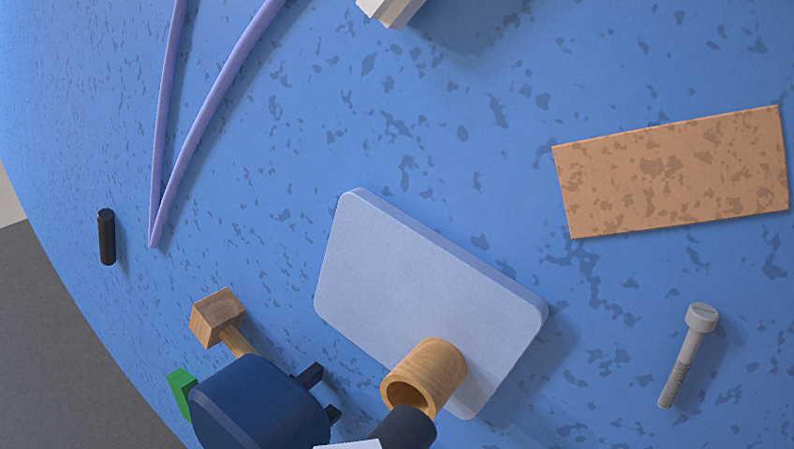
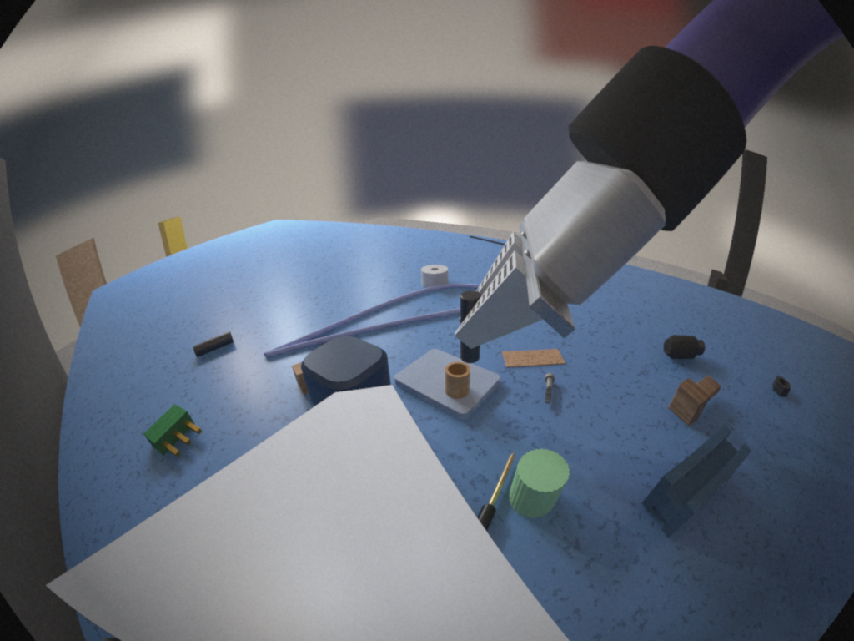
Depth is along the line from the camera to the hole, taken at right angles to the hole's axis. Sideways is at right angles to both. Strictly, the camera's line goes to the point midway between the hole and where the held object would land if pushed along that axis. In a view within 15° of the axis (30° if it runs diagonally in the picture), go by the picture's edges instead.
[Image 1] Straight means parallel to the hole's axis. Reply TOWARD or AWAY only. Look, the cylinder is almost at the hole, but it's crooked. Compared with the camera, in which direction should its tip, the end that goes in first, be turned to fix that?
AWAY
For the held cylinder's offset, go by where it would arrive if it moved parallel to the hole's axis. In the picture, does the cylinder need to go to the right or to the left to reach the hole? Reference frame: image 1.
It needs to go to the left.
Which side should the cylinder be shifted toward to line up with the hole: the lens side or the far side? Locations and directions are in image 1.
the far side
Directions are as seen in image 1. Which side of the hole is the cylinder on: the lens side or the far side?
the lens side
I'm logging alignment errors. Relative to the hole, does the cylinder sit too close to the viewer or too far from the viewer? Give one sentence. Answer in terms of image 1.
It sits too close to the viewer.
